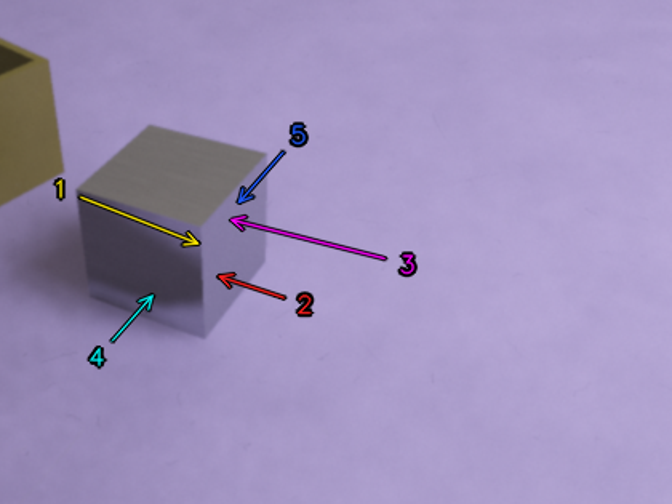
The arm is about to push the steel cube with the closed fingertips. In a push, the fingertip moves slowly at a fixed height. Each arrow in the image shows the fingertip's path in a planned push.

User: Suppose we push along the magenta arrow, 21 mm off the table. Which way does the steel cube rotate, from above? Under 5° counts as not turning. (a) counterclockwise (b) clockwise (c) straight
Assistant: a
